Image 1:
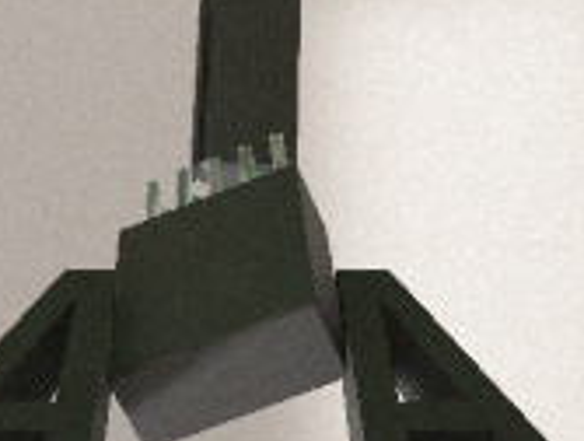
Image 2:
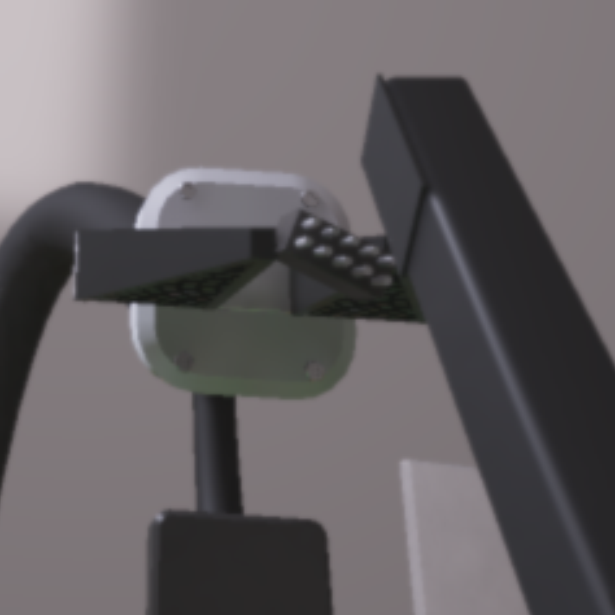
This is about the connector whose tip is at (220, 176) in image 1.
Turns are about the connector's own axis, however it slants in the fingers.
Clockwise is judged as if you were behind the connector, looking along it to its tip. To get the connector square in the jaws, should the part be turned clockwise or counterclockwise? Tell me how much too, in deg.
clockwise, 23 degrees
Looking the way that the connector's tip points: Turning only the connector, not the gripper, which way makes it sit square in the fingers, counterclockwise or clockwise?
clockwise
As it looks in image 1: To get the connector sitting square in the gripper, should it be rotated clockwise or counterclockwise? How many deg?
clockwise, 23 degrees
